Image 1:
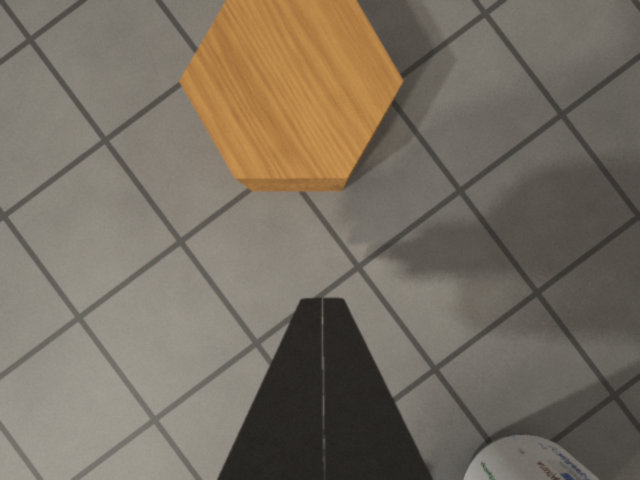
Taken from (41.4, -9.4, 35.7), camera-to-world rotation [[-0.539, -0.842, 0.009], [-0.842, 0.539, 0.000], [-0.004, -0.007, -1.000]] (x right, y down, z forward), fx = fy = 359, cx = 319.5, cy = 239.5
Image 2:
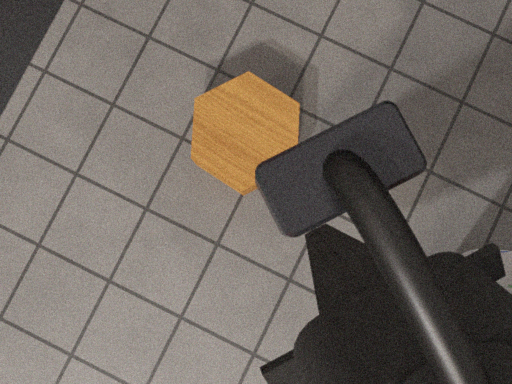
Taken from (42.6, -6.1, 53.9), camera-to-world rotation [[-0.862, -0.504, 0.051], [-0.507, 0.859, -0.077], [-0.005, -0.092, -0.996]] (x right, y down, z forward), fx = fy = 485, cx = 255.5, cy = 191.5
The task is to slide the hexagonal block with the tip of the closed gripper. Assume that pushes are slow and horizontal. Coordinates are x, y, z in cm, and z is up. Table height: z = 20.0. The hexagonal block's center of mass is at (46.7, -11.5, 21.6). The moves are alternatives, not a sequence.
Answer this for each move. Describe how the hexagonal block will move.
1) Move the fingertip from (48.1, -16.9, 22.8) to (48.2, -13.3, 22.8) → It slides, and turns counterclockwise by about 15° (seen from above).
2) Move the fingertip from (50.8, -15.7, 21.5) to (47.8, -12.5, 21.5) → It slides along with almost no turn.
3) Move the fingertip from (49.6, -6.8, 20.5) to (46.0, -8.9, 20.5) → It slides, and turns counterclockwise by about 20° (seen from above).
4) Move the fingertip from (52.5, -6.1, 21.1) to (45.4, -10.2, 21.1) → It slides, and turns counterclockwise by about 40° (seen from above).
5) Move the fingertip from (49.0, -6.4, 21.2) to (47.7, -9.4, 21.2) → It slides along with almost no turn.
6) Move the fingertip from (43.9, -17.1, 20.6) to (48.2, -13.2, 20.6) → It slides, and turns counterclockwise by about 20° (seen from above).
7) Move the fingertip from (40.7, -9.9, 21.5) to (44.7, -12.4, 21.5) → It slides, and turns counterclockwise by about 15° (seen from above).
